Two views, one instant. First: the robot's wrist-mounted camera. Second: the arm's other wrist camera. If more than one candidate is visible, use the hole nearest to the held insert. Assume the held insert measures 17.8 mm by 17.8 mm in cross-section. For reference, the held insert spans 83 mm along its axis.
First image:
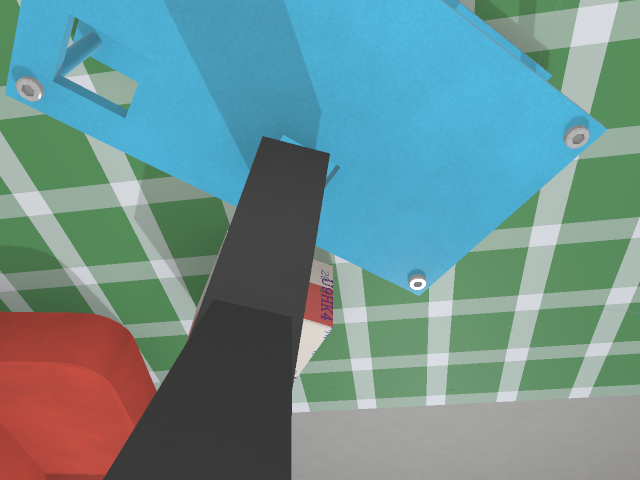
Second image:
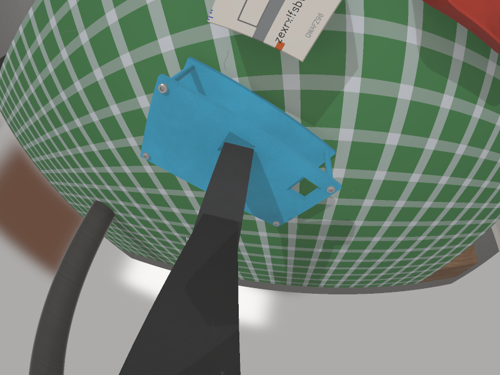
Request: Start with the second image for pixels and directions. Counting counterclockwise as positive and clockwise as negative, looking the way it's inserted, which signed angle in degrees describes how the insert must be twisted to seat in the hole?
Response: -19°
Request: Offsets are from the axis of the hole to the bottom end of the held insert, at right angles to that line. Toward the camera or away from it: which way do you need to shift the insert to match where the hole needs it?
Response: Toward
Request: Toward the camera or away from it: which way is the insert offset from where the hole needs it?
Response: Away
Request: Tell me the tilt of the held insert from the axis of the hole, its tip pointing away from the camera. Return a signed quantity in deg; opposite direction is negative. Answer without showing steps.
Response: 6
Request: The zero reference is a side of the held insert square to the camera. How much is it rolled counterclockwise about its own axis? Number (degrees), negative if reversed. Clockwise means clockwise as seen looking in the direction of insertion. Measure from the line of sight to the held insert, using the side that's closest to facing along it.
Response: 1
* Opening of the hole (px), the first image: (295, 175)
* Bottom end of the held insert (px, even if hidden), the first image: (291, 169)
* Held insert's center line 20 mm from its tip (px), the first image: (278, 218)
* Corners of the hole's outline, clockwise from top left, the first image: (283, 134), (340, 167), (306, 211), (252, 183)
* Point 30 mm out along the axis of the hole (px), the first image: (287, 244)
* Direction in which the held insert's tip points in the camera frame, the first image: [0.11, -0.70, 0.71]
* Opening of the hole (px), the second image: (235, 148)
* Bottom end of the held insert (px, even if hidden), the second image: (236, 156)
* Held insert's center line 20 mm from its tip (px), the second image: (231, 177)
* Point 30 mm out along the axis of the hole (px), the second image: (222, 184)
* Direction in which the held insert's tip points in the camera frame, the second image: [0.11, -0.70, 0.71]
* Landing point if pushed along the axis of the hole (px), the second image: (237, 153)
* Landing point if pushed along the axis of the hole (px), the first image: (291, 164)
